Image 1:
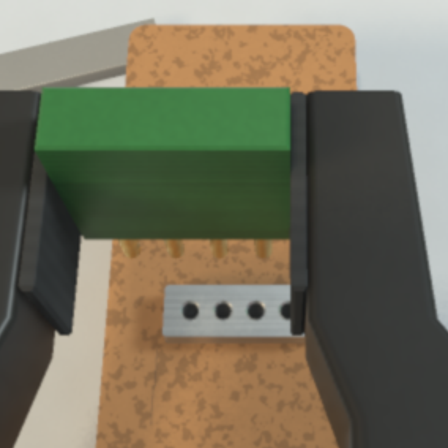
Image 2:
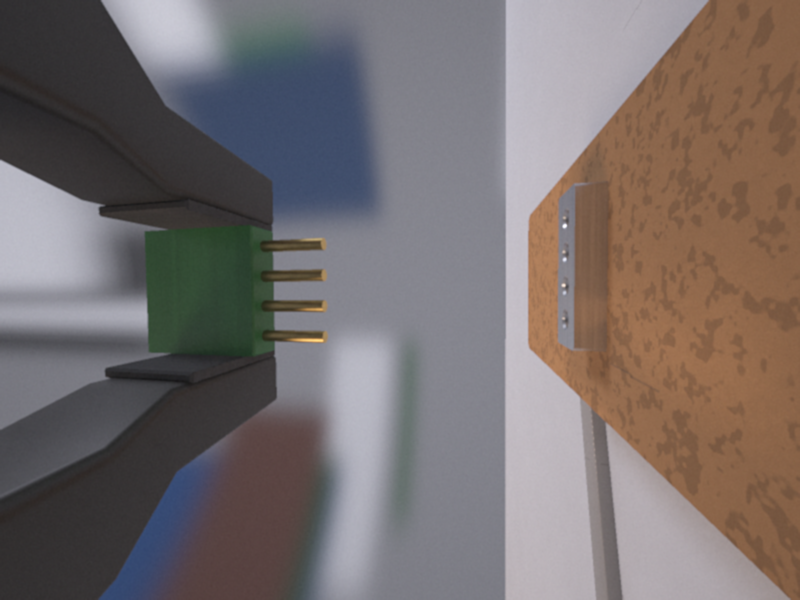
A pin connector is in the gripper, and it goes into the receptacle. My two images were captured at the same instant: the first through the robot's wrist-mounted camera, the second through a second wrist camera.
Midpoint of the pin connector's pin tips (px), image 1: (198, 250)
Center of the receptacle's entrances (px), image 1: (239, 310)
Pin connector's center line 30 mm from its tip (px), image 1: (167, 130)
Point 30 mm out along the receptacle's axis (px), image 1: (227, 241)
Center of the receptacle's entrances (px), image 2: (565, 269)
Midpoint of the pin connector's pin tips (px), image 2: (324, 290)
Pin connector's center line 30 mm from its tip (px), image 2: (172, 291)
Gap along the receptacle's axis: 37.5 mm
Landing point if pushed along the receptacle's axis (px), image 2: (573, 288)
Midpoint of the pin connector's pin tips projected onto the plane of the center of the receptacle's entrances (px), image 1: (219, 335)
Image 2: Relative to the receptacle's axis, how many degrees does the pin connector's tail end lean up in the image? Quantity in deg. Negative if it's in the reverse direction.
0.0
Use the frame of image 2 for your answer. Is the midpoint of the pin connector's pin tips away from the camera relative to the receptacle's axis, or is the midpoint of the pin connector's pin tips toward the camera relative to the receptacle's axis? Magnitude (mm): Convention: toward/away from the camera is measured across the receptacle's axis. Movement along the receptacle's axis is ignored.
Toward, 4.0 mm
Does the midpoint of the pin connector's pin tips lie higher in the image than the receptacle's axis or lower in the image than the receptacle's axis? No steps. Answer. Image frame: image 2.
Lower
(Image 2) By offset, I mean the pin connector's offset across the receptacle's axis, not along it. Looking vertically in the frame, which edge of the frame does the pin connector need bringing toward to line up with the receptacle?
The top edge
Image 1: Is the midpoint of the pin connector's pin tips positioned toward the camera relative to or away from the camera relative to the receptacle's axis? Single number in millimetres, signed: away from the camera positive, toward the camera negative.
-3.2
